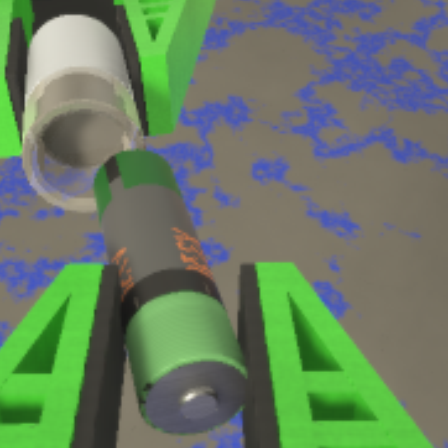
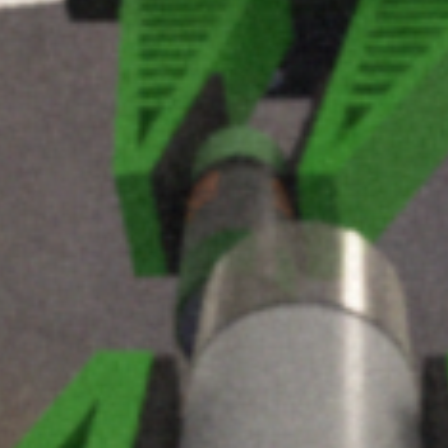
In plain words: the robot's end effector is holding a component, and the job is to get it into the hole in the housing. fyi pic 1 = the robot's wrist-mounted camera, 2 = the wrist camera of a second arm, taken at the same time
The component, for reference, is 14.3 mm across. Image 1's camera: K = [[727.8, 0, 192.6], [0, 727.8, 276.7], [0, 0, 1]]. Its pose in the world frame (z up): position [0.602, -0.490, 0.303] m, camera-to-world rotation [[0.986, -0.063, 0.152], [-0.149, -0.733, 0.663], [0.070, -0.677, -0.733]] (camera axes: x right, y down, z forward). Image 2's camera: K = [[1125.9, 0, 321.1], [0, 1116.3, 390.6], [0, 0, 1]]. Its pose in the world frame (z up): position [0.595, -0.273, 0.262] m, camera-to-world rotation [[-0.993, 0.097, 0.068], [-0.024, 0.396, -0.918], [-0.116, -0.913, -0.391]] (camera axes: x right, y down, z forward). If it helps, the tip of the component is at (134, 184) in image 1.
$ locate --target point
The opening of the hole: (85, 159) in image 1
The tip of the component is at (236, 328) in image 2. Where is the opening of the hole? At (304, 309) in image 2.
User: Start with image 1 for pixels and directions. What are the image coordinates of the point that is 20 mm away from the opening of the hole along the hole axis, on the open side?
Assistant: (90, 219)
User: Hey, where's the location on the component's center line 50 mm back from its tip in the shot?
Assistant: (197, 399)
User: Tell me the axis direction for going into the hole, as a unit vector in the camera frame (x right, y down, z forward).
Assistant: [-0.16, -0.58, 0.80]
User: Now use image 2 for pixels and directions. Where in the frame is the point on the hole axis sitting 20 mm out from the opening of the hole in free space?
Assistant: (306, 226)
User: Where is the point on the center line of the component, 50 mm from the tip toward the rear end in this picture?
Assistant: (241, 172)
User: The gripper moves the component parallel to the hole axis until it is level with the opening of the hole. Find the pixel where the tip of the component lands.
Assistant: (234, 343)
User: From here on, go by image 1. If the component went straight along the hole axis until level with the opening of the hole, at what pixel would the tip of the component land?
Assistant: (132, 175)
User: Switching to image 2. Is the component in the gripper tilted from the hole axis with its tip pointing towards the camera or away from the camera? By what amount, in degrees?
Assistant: towards, 4°
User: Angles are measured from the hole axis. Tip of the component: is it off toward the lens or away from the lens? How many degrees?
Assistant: Toward the lens, 4°
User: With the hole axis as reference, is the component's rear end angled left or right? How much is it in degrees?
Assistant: left, 3°
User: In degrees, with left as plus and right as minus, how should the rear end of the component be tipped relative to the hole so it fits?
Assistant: -3°
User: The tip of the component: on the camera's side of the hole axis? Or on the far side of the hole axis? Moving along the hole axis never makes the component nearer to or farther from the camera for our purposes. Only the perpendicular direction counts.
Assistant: far side
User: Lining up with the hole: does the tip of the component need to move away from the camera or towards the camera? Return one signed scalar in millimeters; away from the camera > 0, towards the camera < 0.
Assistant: -5
